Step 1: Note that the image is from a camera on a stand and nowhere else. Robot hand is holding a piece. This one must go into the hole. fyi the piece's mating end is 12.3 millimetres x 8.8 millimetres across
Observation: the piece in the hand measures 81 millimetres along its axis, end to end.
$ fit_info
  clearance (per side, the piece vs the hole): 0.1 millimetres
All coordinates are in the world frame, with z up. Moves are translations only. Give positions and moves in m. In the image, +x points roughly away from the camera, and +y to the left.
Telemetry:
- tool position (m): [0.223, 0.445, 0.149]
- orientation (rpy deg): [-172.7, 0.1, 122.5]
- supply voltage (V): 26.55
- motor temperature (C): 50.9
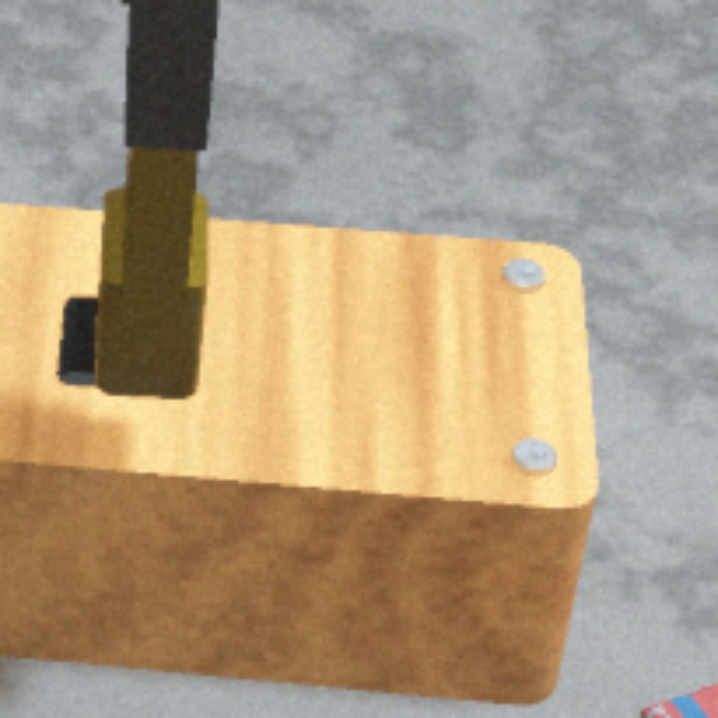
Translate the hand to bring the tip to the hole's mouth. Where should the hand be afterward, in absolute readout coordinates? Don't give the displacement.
[0.239, 0.449, 0.135]
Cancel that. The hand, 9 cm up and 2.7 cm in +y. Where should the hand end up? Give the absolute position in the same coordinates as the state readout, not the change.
[0.223, 0.472, 0.239]
